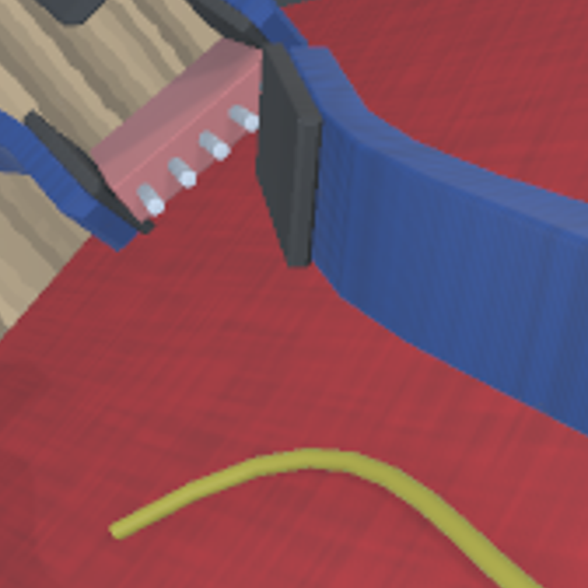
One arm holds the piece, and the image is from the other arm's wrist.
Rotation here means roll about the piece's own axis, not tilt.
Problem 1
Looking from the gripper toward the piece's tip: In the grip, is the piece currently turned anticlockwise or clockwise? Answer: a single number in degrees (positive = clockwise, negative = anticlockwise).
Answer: -7
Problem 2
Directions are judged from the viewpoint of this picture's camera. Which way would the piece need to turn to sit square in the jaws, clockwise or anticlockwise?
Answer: anticlockwise
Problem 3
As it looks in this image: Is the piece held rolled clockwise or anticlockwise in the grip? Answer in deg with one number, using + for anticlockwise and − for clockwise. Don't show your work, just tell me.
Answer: -7
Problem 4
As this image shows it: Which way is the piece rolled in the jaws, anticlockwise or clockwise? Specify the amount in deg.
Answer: clockwise, 7 degrees
